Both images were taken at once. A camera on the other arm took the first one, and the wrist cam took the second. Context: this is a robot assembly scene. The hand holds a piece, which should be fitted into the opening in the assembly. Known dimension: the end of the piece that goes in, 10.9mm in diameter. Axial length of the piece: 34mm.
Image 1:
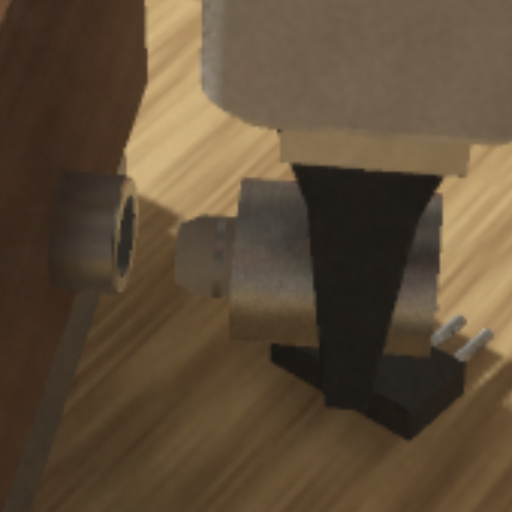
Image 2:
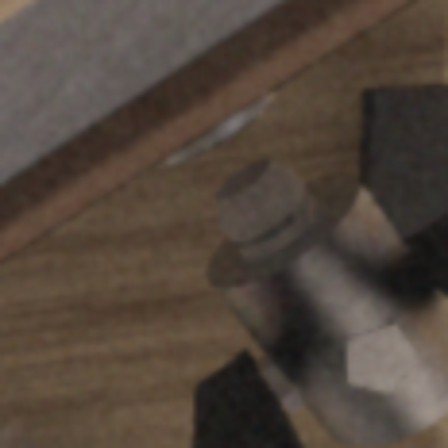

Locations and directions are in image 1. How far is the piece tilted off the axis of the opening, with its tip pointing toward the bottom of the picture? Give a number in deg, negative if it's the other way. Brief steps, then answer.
Tip at x=177, y=253
30 mm back along its center line: x=405, y=272
If it were straight, that would be at x=404, y=277
The difference has a component of 4.9 px toward the top of the picture
At about 7.65 px/mm, that's 4.9 / 7.65 = 0.6 mm
Its back end leans asin(0.6 / 30) = 1° that way, so its tip points toward the bottom of the picture
Final answer: 1

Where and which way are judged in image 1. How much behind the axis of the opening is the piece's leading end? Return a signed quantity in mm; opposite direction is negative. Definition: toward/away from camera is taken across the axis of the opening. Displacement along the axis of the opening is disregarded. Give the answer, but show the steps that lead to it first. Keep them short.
Image 1: tip at x=177, y=253, opening at x=126, y=236
Image 2: tip at x=242, y=179, opening at x=216, y=130
Let g be the gap along the axis, d the offset away from image 1's camera, and s the offset downward in image 1
s ≈ 1.5 mm
In image 1 it looks 7.1 mm out along the axis: 0.98 g + 0.18 d = 7.1
In image 2 it looks -0.4 mm across the axis (right is positive): 0.73 d - 0.69 s = -0.4
Solving: g = 7.1 mm, d = 0.9 mm
Final answer: 0.9

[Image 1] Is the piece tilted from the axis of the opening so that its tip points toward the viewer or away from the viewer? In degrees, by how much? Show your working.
If it were straight, the piece would be seen about 81° from end-on
It's seen about 86° from end-on
Its back end leans 86 - 81 = 5° away from the viewer, so its tip points toward the viewer
Final answer: toward, 5°
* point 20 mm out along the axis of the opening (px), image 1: x=275, y=252
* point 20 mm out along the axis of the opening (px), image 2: x=303, y=268
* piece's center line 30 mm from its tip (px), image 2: x=378, y=361
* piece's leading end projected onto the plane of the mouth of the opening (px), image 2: x=211, y=130
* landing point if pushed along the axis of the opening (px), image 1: x=126, y=247
